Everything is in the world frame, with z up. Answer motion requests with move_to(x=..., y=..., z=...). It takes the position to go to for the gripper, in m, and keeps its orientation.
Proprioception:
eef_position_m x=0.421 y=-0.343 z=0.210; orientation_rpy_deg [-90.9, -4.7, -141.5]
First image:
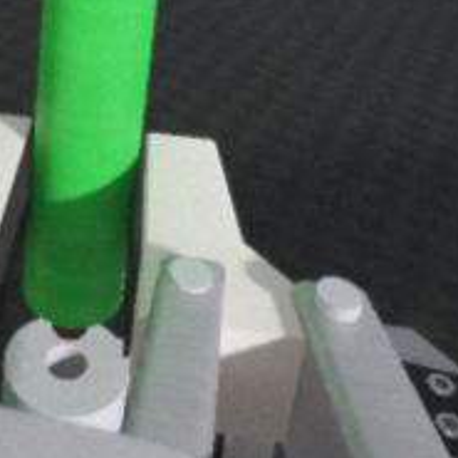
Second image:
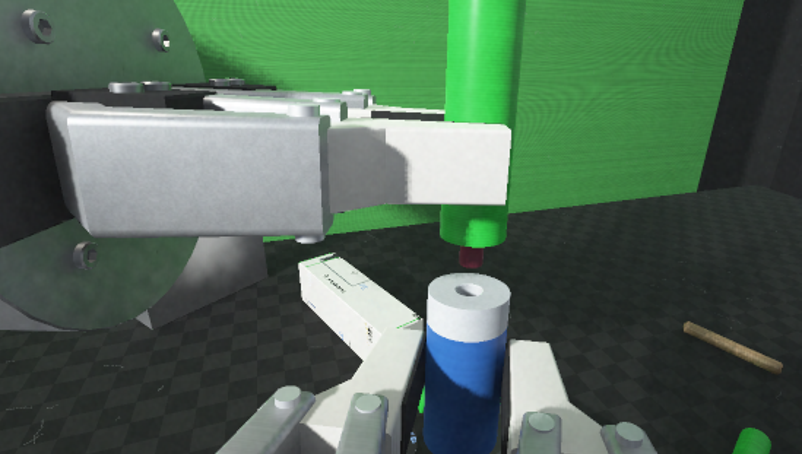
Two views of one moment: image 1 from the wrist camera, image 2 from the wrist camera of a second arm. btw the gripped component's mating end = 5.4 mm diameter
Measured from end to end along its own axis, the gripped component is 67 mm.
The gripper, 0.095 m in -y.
move_to(x=0.421, y=-0.438, z=0.210)
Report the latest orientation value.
[-90.9, -4.7, -141.5]
